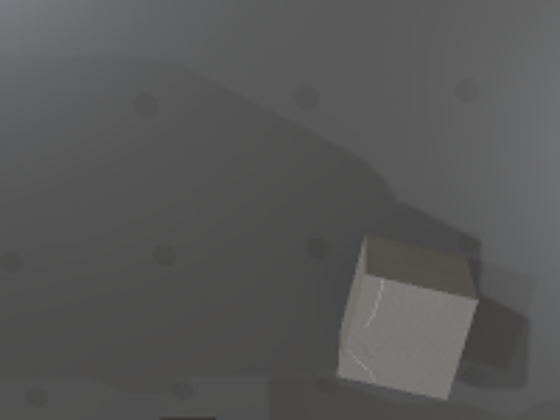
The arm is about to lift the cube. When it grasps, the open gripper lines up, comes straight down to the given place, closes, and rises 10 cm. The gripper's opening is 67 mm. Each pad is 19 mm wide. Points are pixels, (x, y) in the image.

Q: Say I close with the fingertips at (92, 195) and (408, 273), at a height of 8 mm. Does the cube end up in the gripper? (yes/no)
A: no
